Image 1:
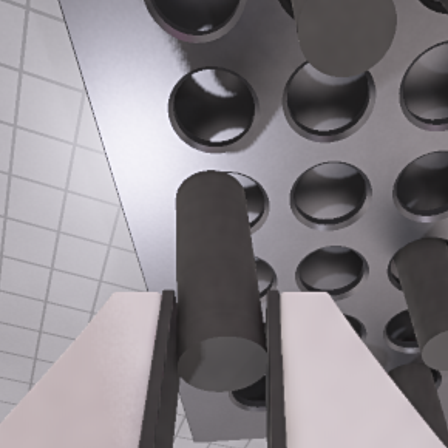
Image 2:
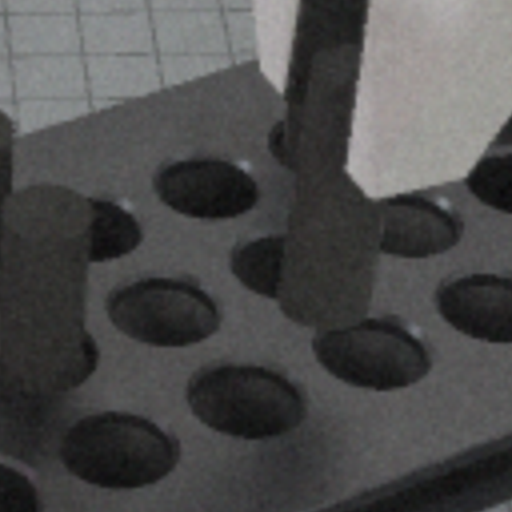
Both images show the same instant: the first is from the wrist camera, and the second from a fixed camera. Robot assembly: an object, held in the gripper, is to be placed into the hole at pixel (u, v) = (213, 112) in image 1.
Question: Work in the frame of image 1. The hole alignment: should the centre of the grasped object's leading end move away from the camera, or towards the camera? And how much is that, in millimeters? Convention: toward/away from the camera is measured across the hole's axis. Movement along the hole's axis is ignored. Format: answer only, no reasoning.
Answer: Towards, 9.7 mm

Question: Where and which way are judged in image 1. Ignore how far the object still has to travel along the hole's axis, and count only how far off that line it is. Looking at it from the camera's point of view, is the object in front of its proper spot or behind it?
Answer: behind

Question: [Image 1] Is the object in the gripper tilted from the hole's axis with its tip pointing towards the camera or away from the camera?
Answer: Towards

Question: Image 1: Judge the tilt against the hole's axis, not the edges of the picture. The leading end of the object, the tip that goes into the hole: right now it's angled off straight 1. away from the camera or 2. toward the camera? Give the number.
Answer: 2
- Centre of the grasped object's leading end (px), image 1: (210, 199)
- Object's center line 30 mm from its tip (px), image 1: (220, 326)
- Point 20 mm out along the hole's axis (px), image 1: (209, 168)
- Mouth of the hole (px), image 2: (247, 396)
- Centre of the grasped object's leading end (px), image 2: (322, 304)
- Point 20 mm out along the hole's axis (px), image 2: (262, 287)
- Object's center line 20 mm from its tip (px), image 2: (342, 180)
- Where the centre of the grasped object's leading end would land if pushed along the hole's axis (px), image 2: (310, 381)
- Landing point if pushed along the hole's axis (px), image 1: (213, 158)

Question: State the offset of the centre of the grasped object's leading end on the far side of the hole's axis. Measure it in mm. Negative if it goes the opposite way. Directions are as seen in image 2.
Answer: +5.1

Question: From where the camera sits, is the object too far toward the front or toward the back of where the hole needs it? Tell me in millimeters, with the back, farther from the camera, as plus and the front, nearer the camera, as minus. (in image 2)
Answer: +5.1 mm
